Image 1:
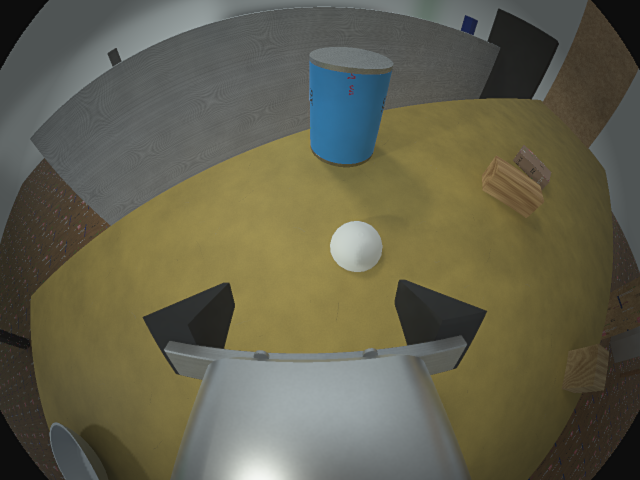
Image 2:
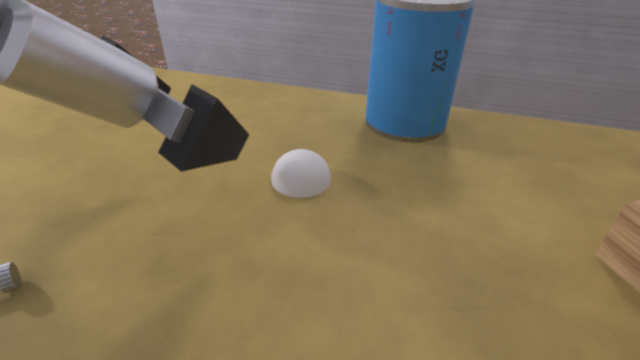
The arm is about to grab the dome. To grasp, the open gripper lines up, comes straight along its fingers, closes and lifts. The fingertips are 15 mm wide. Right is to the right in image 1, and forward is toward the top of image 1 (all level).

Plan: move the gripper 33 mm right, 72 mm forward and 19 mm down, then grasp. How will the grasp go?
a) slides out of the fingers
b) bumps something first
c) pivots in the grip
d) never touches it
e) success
d
